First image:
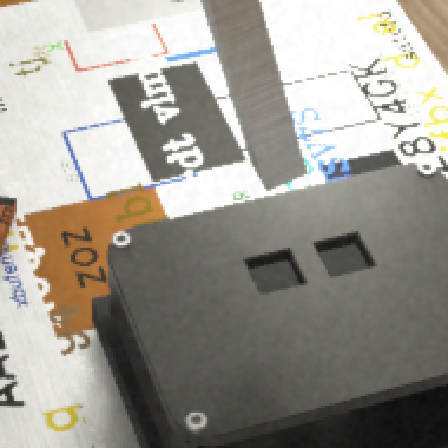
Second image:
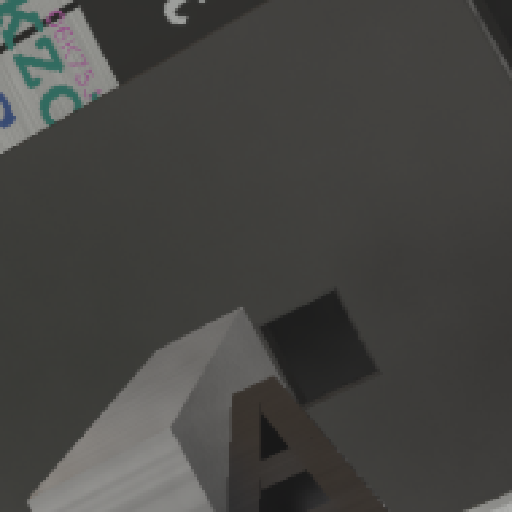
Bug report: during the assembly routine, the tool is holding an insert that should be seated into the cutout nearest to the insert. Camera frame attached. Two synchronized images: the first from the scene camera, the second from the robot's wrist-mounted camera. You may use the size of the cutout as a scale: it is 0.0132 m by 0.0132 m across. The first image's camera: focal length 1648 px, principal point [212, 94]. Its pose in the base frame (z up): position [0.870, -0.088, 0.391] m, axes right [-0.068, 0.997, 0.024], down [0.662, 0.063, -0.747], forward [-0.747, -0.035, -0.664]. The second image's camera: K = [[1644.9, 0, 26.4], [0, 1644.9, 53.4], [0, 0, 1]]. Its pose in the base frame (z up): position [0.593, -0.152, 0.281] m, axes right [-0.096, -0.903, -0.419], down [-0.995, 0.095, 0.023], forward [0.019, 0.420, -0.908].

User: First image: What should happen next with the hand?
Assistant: Swing the insert's rear end 14° to the right and 3° away from the viewer, pivoting on its tip. Shift the insert 0.0009 m to the right and 0.0058 m away from the viewer. Then guide it straight in.
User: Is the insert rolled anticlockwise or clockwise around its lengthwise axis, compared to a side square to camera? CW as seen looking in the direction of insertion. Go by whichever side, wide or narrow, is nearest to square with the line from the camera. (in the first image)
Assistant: Anticlockwise
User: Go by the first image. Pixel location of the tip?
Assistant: [279, 169]
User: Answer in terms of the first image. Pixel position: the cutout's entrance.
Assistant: [275, 271]
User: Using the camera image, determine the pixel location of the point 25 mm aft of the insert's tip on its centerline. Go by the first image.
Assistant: [259, 102]
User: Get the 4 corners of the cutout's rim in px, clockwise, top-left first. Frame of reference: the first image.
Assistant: [245, 260], [288, 249], [305, 282], [261, 293]
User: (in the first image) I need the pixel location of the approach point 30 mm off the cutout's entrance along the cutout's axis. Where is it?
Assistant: [280, 197]
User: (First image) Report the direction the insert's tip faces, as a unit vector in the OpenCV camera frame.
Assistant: [0.22, 0.71, 0.67]
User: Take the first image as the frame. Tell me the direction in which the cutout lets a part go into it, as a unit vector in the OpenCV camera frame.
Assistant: [-0.02, 0.75, 0.66]
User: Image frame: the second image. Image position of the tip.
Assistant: [222, 372]
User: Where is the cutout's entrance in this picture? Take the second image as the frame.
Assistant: [316, 349]
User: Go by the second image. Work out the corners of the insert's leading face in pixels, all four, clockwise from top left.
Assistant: [156, 350], [241, 306], [289, 394], [202, 438]
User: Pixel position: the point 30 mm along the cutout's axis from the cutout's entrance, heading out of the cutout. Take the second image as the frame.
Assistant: [257, 391]
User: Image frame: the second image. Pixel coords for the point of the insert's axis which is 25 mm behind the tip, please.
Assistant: [205, 405]
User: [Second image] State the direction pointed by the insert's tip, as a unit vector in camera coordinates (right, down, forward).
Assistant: [0.19, 0.05, 0.98]
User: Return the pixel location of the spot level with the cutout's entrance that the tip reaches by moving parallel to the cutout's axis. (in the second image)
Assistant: [318, 310]
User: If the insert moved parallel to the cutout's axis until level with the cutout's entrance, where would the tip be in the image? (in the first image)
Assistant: [270, 285]
